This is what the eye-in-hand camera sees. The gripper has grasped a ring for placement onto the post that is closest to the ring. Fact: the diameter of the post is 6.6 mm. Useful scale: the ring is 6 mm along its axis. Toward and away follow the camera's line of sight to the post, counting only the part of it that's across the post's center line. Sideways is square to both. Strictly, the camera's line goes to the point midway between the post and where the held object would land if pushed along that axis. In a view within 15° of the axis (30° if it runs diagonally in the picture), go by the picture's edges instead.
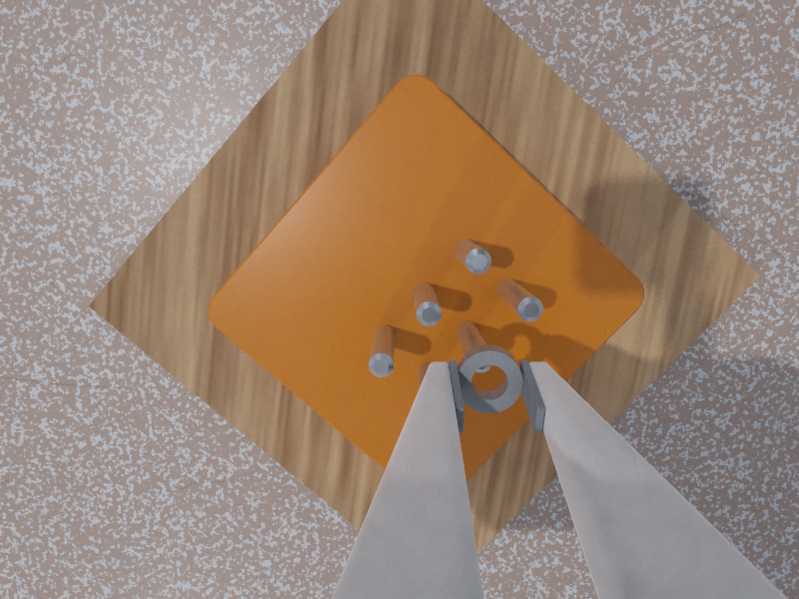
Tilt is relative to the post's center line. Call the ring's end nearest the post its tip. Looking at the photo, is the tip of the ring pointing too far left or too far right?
It's pointing too far right.

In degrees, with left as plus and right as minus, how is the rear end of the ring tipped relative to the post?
+3.8°

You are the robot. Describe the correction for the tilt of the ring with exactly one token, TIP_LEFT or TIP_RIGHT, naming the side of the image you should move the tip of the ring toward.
TIP_LEFT

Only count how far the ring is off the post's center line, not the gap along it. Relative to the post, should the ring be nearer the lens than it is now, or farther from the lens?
Nearer

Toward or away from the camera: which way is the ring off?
Away from the camera
